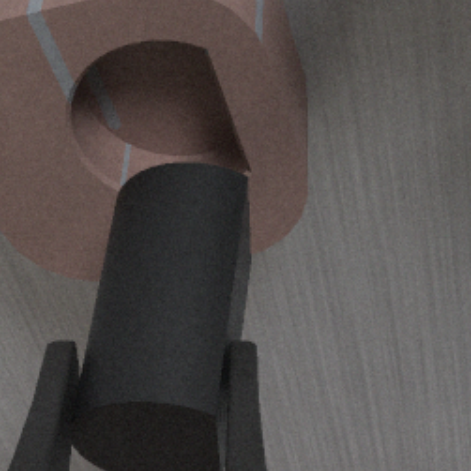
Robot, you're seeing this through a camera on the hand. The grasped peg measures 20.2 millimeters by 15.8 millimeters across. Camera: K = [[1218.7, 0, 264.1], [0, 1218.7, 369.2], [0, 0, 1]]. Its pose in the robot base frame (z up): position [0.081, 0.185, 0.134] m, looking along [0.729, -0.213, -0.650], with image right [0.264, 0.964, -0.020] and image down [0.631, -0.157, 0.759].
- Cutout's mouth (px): [167, 127]
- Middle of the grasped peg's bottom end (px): [201, 218]
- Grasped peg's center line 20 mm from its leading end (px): [177, 364]
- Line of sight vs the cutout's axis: 39°
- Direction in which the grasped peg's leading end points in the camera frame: [0.10, -0.86, 0.50]
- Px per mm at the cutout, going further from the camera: 6.8
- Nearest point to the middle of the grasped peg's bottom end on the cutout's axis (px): [162, 175]
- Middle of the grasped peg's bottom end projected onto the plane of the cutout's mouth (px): [204, 170]
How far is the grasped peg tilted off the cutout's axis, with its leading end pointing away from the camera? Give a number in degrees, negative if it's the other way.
-11
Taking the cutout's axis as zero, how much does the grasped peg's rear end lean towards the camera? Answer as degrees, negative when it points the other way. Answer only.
-11
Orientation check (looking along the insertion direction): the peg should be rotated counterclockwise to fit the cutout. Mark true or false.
True
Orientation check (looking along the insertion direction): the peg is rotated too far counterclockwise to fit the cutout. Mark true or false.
False
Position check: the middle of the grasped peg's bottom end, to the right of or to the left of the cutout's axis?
Right
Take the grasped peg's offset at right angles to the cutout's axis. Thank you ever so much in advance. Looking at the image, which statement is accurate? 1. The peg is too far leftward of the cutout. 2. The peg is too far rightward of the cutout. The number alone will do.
2
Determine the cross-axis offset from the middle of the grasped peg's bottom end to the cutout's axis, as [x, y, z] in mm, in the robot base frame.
[-7.3, -2.3, 0.0]
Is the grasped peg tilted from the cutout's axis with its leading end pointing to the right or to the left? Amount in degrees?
3° right
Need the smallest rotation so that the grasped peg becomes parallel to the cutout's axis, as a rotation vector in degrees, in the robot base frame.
[-7, -9, 0]
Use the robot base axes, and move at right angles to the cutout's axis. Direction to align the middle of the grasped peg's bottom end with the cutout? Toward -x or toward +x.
-x
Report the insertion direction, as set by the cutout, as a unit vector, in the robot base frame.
[0.00, 0.00, -1.00]
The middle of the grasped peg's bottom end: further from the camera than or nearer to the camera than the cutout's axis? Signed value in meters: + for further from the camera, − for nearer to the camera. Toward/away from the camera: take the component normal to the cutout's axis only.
+0.0059
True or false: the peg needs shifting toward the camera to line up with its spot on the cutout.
True
